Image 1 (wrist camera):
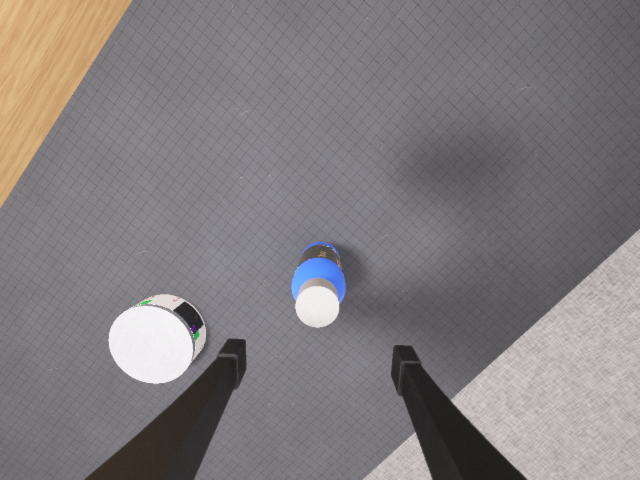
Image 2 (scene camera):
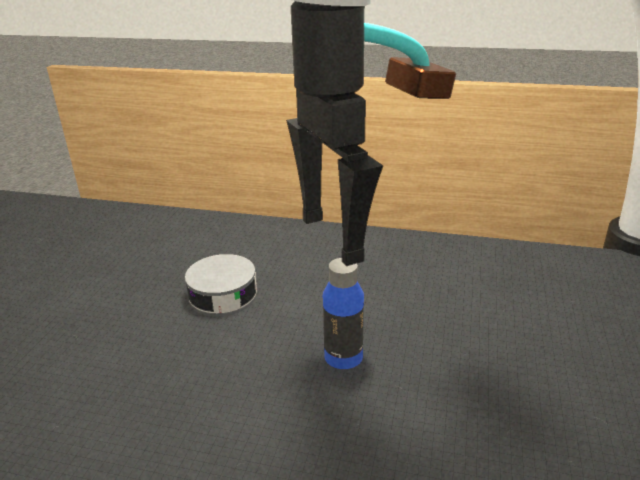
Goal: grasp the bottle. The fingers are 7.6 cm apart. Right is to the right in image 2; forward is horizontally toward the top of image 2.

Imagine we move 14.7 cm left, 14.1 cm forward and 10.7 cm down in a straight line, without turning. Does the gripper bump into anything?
No.
